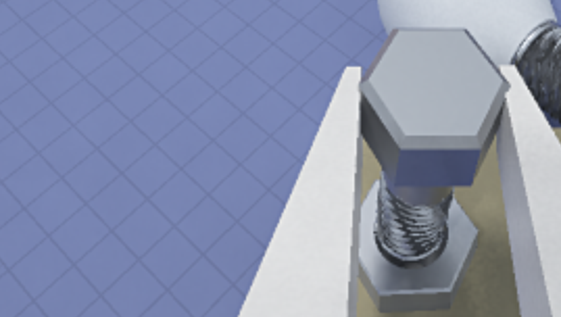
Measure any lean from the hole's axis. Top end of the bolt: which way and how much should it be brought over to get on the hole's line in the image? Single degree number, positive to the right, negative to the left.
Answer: -5°

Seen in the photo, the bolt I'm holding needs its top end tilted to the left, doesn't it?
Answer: Yes

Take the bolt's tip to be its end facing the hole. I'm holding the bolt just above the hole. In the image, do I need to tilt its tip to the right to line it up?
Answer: Yes

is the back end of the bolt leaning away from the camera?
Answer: no

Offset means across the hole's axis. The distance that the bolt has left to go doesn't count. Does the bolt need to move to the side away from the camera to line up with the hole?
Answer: Yes

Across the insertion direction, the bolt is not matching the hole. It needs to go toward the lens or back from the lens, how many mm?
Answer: Back from the lens, 0.7 mm.
